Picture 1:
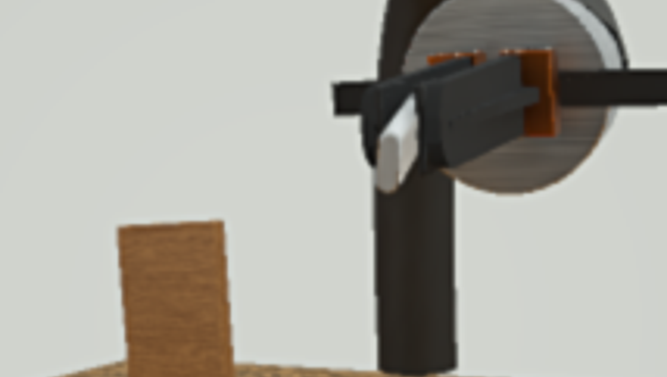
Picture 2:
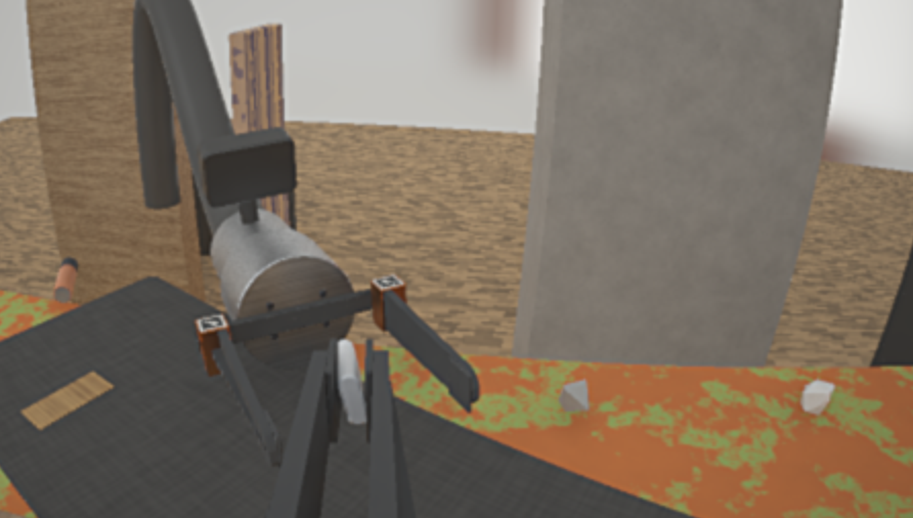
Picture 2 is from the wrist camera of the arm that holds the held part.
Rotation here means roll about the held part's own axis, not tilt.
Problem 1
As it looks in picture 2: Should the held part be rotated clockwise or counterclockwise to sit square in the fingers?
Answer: Clockwise
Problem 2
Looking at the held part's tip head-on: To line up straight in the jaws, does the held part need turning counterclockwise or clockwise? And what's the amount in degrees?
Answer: Counterclockwise, 13°
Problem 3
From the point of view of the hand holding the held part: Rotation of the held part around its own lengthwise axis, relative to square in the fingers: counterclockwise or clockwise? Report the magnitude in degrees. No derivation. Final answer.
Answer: Counterclockwise, 13°
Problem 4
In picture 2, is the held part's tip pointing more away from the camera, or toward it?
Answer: Away
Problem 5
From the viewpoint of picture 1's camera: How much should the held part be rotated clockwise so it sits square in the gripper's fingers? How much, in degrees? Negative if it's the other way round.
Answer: -13
